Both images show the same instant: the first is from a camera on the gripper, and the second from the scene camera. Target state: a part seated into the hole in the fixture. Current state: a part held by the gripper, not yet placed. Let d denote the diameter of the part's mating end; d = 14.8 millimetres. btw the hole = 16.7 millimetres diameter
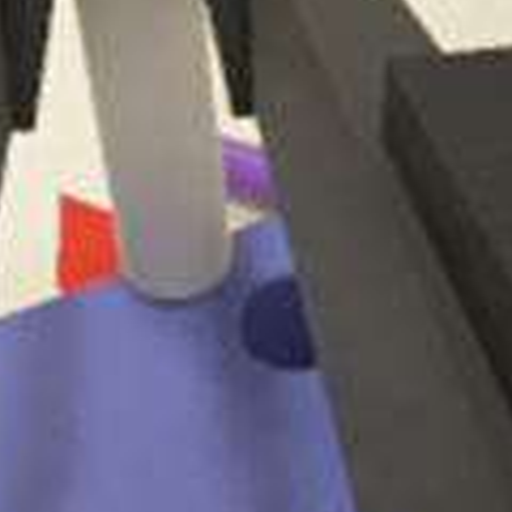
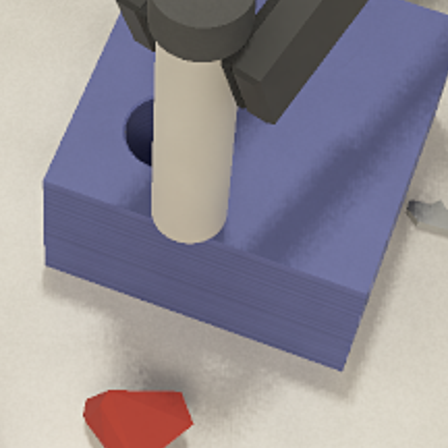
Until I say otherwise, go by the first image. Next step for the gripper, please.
Swing the part's top 2° left, pivoting on its tip. Move the part 14.9 mm right and 12.2 mm closer to the camera. Then guide it straight in.
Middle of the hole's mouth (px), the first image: (300, 317)
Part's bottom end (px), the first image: (176, 263)
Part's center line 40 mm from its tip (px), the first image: (141, 22)
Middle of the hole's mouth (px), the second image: (166, 131)
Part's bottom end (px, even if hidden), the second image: (189, 212)
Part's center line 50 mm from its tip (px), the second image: (197, 71)
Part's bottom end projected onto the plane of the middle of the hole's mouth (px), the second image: (188, 215)
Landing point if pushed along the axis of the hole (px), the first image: (178, 269)
